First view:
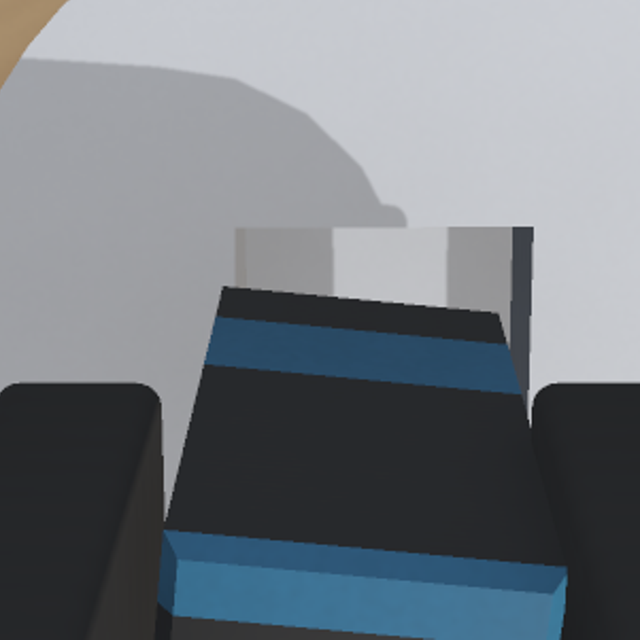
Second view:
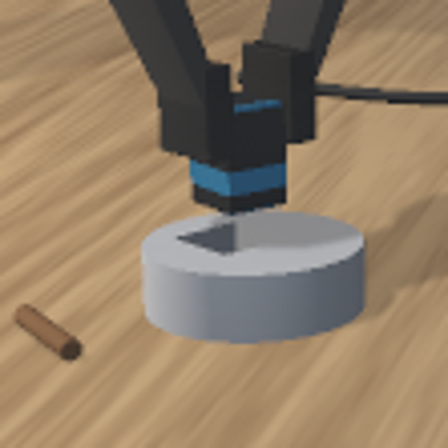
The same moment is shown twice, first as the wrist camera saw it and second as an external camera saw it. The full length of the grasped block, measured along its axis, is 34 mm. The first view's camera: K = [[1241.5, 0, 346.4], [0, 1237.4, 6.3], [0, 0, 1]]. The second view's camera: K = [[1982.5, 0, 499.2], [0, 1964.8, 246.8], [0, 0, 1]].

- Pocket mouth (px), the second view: (230, 237)
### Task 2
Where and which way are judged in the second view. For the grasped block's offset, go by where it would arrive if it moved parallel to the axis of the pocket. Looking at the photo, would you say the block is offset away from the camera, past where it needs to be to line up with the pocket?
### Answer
Yes
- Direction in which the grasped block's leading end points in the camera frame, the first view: [0.00, -0.18, 0.98]
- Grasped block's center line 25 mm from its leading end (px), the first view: (346, 625)
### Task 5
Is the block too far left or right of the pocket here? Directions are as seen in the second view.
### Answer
right
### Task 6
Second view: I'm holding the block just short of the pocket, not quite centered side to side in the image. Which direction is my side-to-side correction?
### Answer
Leftward.
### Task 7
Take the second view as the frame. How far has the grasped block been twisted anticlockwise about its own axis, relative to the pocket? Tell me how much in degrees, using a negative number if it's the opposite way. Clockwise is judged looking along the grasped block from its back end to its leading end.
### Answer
-6
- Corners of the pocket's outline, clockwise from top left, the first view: (234, 227), (533, 226), (525, 498), (239, 499)
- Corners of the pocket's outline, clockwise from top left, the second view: (172, 238), (235, 221), (289, 237), (225, 255)
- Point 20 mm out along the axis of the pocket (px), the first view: (393, 491)
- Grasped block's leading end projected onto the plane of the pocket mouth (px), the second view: (240, 236)
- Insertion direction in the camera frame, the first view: [-0.01, -0.18, 0.98]
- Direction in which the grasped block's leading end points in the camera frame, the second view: [-0.01, 0.96, 0.29]
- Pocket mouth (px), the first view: (383, 366)
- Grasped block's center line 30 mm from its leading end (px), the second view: (236, 113)
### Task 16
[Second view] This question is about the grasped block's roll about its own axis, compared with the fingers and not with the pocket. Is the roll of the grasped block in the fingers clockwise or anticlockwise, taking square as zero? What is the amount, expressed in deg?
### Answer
Clockwise, 6°
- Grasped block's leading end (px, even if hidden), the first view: (346, 419)
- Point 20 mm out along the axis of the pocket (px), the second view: (228, 178)
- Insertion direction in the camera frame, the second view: [-0.01, 0.95, 0.30]
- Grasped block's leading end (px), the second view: (239, 203)
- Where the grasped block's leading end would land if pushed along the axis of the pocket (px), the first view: (345, 358)
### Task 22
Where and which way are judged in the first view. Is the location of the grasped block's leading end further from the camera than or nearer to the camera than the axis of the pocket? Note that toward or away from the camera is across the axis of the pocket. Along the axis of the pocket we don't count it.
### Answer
Nearer
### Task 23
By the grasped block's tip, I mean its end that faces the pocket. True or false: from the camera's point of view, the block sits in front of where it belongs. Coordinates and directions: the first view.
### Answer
True
